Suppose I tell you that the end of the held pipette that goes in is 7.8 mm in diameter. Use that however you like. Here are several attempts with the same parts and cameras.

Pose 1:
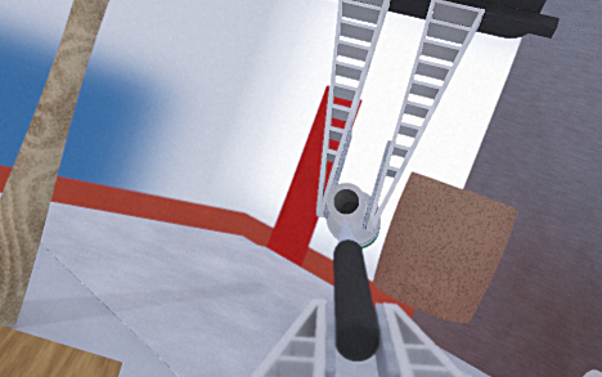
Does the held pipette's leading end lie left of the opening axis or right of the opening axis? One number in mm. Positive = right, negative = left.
-0.5
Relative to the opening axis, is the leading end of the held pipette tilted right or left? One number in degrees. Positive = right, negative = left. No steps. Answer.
-3
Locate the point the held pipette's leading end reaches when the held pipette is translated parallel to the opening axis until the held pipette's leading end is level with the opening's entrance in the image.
(345, 221)
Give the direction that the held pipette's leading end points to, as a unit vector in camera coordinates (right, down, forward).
[0.07, -0.14, 0.99]
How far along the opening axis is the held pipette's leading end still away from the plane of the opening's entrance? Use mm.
Can't tell exactly when looking along the axis: about 0 to 19 mm. A look from the side would settle it.

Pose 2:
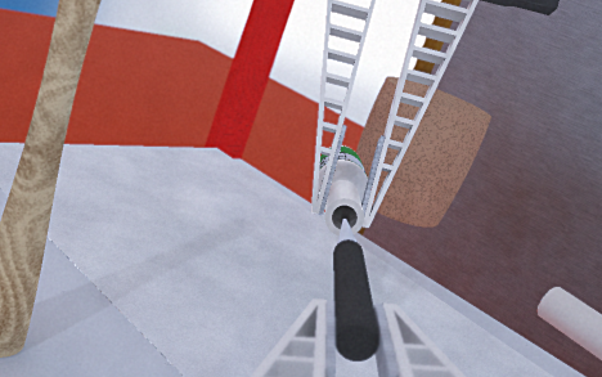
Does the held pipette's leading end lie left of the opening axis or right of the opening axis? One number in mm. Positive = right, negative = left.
0.0
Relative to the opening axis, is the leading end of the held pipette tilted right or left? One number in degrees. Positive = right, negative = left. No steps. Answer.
0
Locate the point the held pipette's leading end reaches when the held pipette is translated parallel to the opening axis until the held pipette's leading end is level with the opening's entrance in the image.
(344, 217)
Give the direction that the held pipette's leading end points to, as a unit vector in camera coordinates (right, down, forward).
[0.07, -0.14, 0.99]
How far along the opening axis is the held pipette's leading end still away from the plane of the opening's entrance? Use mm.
Can't tell exactly when looking along the axis: about 0 to 22 mm. A look from the side would settle it.

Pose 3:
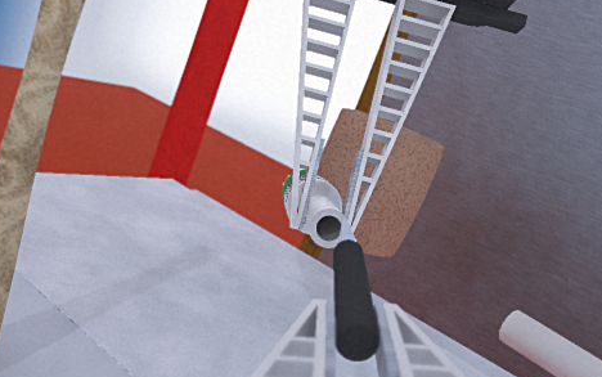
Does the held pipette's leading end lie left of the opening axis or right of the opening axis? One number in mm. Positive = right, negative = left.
5.9
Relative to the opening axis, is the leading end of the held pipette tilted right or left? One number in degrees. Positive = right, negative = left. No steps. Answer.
5
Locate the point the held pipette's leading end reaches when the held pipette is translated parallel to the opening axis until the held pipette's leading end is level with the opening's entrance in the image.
(344, 220)
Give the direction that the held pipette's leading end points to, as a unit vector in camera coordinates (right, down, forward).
[0.07, -0.14, 0.99]
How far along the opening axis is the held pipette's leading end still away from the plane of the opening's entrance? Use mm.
Can't tell exactly when looking along the axis: about 0 to 17 mm. A look from the side would settle it.

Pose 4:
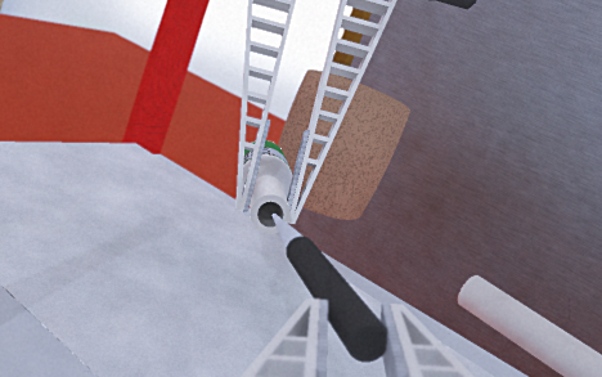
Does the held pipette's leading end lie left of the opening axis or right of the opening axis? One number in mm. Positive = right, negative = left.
1.4
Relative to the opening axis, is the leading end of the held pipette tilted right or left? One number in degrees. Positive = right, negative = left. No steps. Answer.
-7
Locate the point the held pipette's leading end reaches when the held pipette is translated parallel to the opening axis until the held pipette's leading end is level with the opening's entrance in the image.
(274, 214)
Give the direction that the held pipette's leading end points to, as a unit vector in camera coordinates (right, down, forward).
[-0.16, -0.16, 0.97]
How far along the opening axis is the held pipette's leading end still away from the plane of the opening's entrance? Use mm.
Can't tell exactly when looking along the axis: about 0 to 17 mm. A look from the side would settle it.

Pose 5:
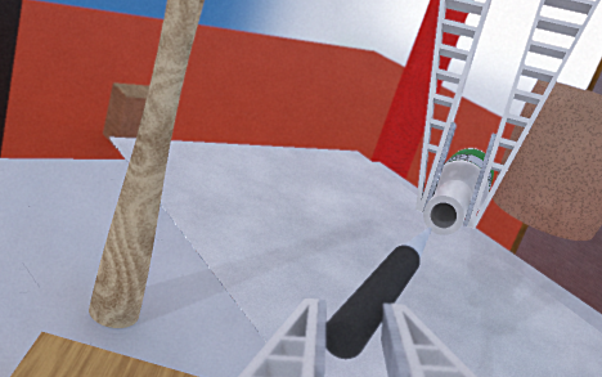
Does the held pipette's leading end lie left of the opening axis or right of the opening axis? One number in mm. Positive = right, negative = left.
-4.2
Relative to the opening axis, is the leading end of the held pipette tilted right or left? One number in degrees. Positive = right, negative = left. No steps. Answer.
1
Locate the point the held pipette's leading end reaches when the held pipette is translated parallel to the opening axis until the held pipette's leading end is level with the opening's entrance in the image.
(432, 225)
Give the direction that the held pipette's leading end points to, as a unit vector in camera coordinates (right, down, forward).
[0.34, -0.12, 0.94]
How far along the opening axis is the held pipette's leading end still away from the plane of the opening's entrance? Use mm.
Can't tell exactly when looking along the axis: about 0 to 24 mm. A look from the side would settle it.

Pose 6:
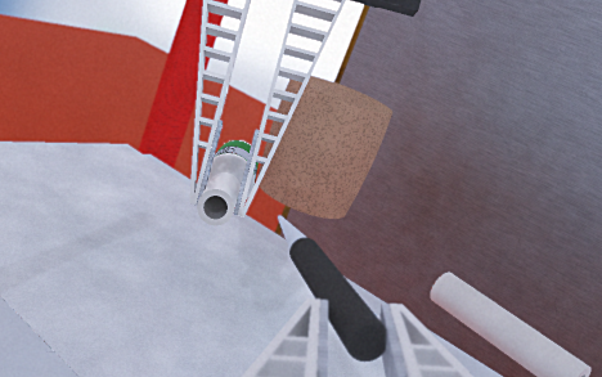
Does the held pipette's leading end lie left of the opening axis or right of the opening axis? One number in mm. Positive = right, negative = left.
26.2
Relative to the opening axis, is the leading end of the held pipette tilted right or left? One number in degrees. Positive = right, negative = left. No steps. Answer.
-8
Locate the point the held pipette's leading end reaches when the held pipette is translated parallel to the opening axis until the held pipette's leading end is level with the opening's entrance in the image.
(279, 206)
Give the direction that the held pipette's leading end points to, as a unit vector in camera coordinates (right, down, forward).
[-0.14, -0.15, 0.98]
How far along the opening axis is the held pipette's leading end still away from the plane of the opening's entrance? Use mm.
Can't tell exactly when looking along the axis: about 10 to 40 mm. A look from the side would settle it.

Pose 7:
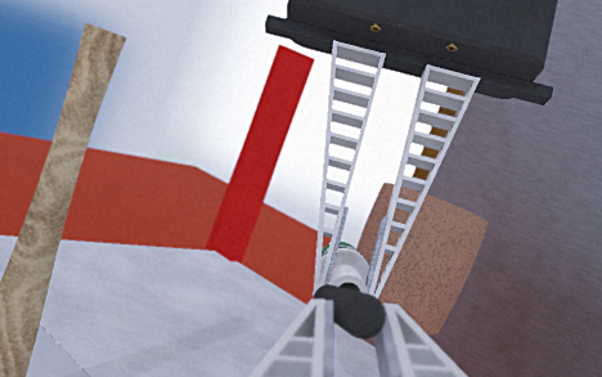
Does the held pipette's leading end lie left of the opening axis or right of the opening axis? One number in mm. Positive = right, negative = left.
-13.0
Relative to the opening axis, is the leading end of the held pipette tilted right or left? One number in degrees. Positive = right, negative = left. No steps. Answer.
-5
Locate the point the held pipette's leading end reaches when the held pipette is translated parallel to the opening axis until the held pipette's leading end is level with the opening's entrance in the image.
(314, 293)
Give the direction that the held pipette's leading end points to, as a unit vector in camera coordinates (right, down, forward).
[-0.03, 0.12, 0.99]
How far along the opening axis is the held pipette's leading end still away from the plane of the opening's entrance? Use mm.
Can't tell exactly when looking along the axis: about 0 to 16 mm. A look from the side would settle it.

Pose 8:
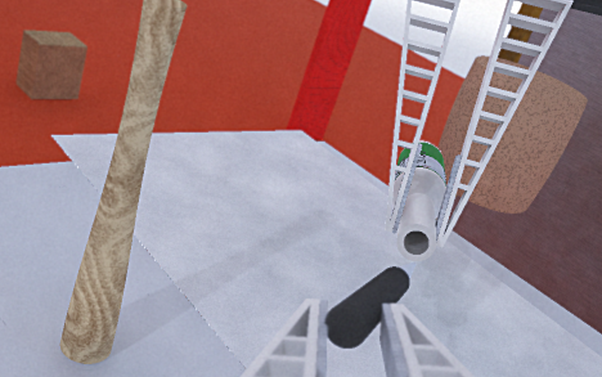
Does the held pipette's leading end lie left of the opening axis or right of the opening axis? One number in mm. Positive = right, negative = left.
-0.4
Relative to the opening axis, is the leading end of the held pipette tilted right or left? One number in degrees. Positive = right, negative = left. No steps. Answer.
6
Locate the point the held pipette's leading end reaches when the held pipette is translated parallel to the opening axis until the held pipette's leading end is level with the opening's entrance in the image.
(414, 254)
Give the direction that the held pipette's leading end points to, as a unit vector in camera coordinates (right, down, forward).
[0.29, 0.01, 0.96]
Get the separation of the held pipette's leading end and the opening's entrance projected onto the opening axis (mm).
11.3 mm
